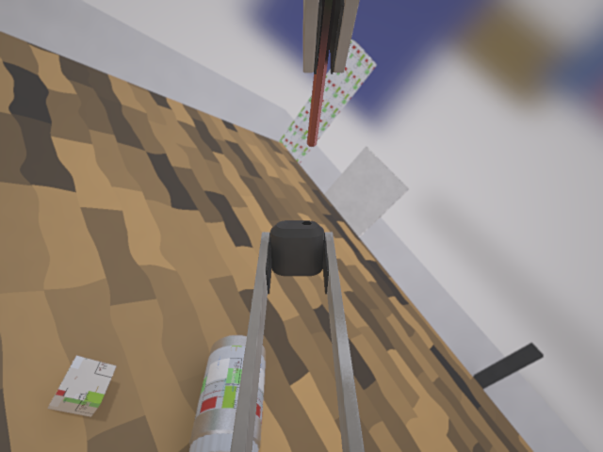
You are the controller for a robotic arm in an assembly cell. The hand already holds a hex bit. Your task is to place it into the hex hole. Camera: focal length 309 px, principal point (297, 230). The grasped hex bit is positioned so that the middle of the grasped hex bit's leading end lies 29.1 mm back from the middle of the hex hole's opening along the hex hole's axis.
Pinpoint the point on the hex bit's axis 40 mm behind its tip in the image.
(325, 24)

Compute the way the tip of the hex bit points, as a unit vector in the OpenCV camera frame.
[-0.06, 0.62, 0.78]

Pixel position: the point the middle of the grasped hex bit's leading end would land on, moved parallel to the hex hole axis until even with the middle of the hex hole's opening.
(310, 215)

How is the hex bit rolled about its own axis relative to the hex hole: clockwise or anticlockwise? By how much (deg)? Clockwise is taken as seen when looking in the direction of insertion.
Hard to tell from this view: somewhere between 42° clockwise and 4° anticlockwise. A closer look or another angle would help.

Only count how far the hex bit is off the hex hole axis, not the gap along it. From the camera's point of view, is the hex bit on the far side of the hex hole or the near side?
The far side

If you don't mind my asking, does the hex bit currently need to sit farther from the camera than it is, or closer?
closer

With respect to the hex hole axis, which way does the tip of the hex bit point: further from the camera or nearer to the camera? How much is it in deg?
Further, 26°

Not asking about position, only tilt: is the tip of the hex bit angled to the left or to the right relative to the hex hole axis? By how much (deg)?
Left, 5°

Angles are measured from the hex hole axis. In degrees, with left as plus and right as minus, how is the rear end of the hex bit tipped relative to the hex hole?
-5°

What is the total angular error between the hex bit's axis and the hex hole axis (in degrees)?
26°
